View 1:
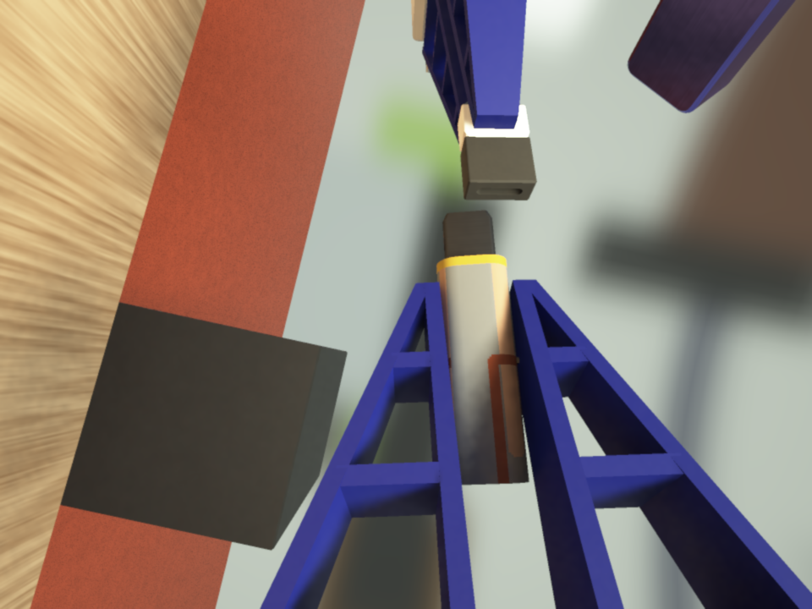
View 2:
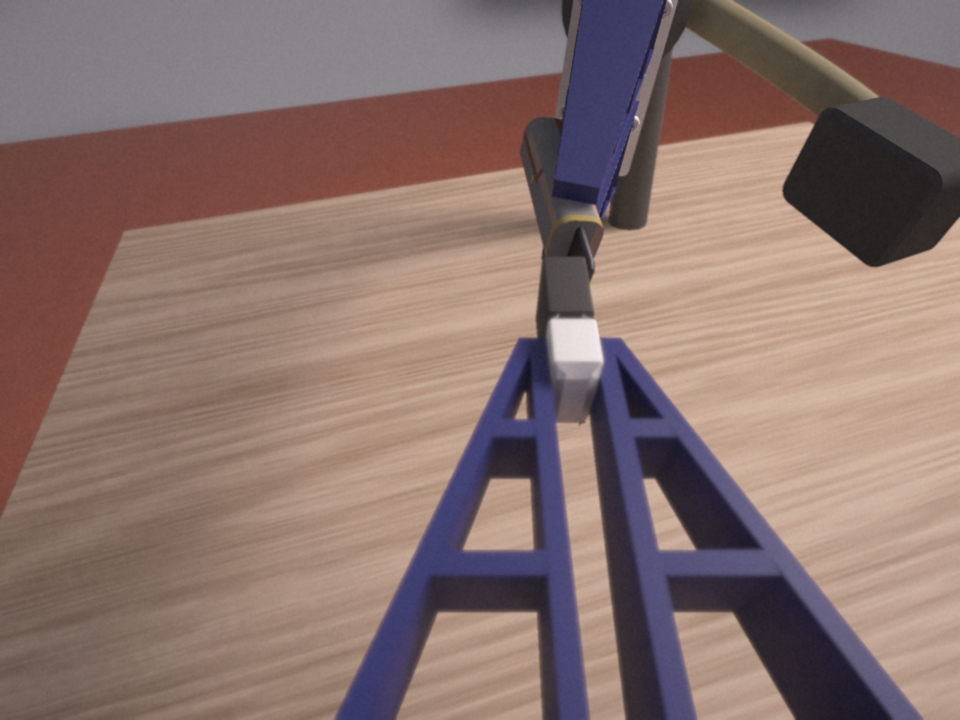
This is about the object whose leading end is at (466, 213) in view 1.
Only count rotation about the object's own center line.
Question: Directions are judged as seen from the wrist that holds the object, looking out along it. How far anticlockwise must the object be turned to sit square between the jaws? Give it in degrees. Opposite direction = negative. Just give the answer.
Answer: -6

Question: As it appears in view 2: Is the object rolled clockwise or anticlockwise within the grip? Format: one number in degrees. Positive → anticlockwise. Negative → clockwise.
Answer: -6

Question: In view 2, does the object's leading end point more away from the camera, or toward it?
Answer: Toward

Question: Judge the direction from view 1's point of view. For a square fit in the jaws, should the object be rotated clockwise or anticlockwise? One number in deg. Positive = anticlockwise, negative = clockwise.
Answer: -6
